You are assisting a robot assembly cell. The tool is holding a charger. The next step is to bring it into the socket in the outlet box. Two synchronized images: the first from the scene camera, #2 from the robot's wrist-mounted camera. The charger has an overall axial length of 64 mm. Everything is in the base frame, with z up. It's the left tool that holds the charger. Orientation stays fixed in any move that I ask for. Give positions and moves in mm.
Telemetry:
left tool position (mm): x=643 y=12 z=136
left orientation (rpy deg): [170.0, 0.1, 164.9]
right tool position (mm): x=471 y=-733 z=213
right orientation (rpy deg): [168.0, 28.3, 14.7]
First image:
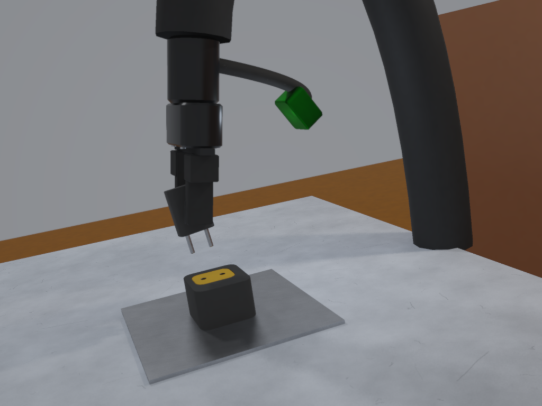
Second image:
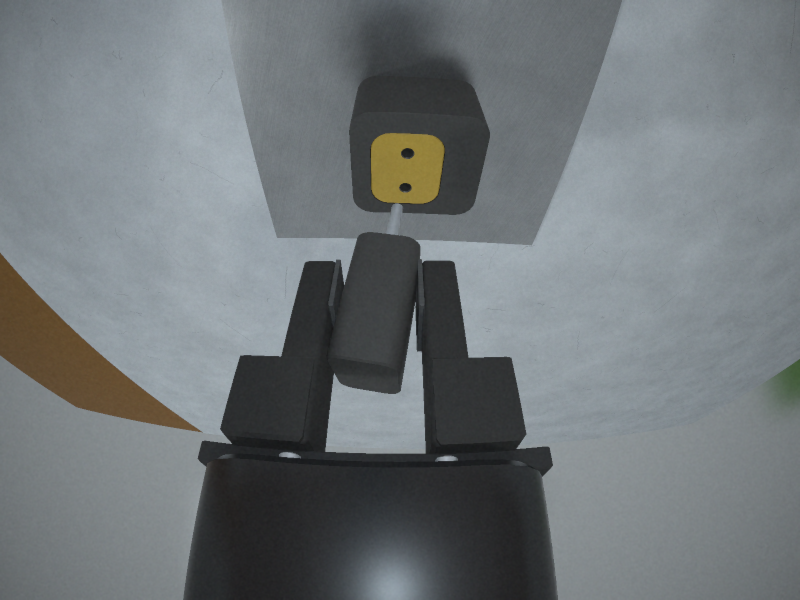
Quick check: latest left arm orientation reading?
[170.0, 0.1, 164.9]

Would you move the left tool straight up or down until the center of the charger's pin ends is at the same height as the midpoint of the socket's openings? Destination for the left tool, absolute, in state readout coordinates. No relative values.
x=643 y=12 z=109

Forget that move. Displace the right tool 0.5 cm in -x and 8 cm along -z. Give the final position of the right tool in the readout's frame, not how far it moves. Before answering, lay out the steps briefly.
Now at x=471 y=-733 z=213
Move by x=-5 y=0 z=-80
x: 471 - 5 = 466
y: -733 + 0 = -733
z: 213 - 80 = 133
Answer: x=466 y=-733 z=133
